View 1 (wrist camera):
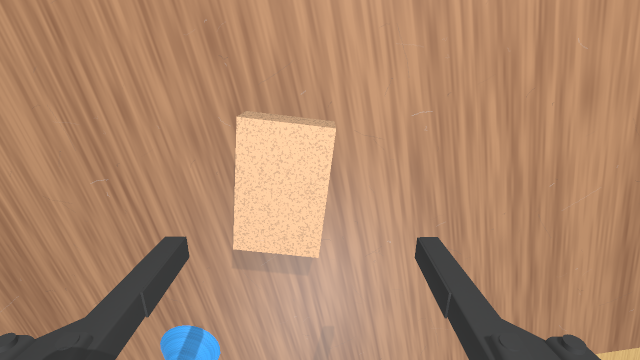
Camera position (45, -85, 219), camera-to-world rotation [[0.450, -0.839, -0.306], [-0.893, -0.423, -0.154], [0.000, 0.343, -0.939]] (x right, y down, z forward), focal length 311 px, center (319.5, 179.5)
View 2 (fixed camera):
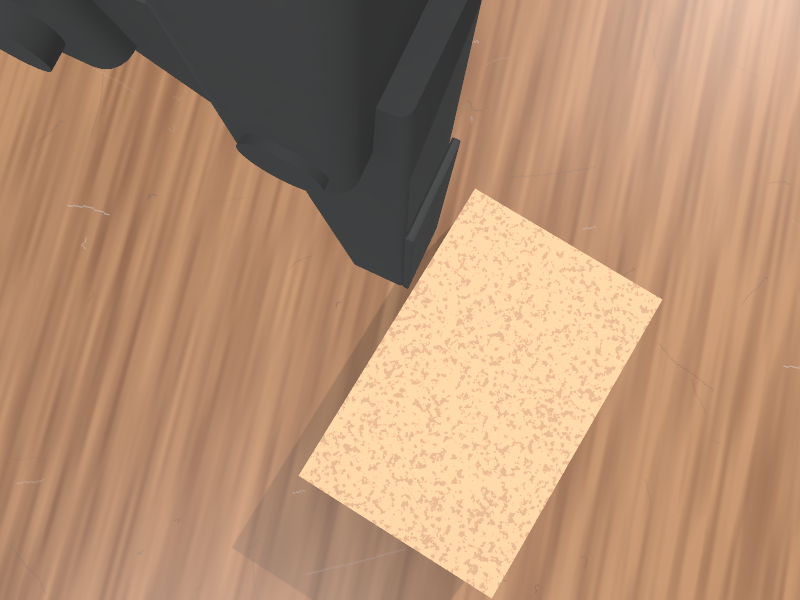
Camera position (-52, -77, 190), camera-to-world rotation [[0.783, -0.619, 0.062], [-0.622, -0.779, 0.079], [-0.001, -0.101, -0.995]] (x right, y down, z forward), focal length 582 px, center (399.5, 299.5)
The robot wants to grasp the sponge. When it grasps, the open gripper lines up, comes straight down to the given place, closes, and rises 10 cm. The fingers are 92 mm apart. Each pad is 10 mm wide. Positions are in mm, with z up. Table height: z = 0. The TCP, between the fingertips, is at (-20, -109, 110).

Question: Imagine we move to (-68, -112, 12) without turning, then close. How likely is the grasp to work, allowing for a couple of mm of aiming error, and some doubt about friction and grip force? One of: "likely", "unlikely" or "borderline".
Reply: likely

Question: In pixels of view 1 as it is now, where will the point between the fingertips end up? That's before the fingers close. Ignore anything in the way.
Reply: (284, 226)

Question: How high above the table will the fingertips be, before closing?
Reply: 12 mm

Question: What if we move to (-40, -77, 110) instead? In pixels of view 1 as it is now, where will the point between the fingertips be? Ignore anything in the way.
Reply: (210, 253)

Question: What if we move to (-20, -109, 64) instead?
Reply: (306, 200)

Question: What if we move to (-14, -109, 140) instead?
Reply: (305, 283)

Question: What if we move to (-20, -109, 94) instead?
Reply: (303, 227)
